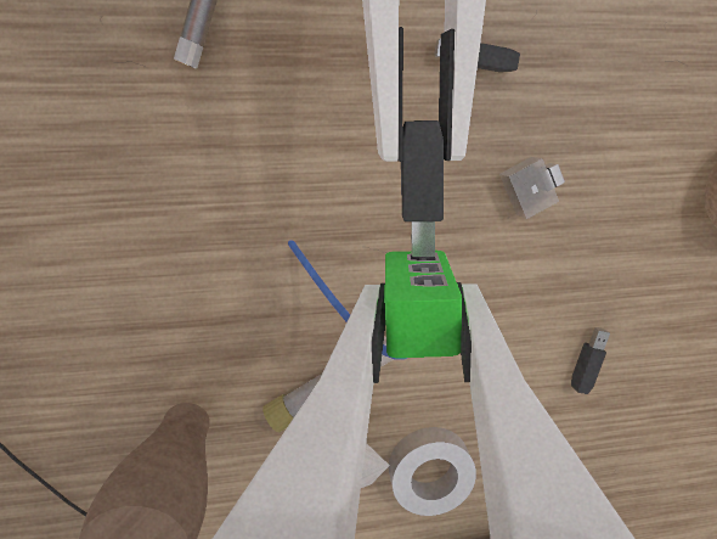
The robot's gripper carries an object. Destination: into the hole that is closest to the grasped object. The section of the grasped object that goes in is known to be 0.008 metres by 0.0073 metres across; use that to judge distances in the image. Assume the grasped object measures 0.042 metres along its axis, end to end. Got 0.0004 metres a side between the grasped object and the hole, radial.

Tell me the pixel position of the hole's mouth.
(422, 257)

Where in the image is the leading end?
(422, 254)

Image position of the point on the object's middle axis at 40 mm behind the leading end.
(421, 128)

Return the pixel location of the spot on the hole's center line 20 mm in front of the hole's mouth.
(422, 195)

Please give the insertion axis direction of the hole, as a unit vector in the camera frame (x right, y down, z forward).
[0.02, 0.94, 0.34]

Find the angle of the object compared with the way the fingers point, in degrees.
1 deg

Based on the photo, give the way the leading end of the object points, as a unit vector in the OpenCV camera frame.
[0.02, 0.94, 0.34]

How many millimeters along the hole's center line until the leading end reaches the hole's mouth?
0.2 mm

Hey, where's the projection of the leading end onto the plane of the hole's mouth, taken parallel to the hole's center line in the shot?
(422, 254)

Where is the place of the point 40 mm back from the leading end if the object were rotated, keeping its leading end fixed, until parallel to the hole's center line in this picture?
(421, 128)

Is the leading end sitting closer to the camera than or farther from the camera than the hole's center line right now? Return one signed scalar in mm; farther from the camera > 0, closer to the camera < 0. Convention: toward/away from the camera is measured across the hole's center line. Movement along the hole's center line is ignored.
2.6

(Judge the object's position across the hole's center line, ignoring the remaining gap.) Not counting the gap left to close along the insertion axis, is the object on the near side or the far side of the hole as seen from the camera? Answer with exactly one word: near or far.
far
